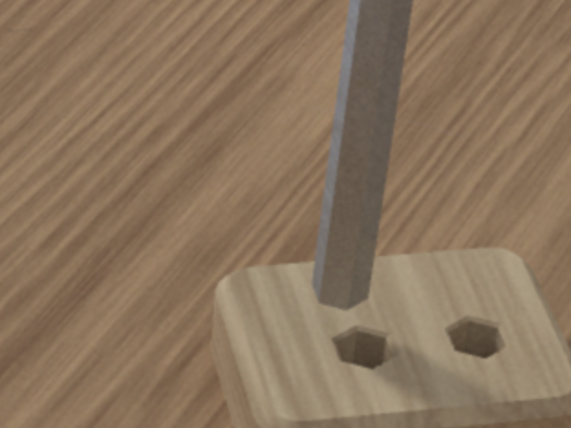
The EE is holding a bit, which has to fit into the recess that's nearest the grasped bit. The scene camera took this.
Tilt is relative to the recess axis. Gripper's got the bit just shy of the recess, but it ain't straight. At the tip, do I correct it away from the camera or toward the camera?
Toward
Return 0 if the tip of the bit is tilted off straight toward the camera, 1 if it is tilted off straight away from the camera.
1
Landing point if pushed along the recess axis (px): [335, 330]
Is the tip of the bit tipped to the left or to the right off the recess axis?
Left
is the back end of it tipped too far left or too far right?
right
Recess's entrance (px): [364, 347]
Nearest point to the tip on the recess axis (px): [368, 310]
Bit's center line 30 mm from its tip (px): [368, 87]
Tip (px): [339, 293]
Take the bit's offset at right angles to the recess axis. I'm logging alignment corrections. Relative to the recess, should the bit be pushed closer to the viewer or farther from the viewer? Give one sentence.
It should be pushed closer to the viewer.
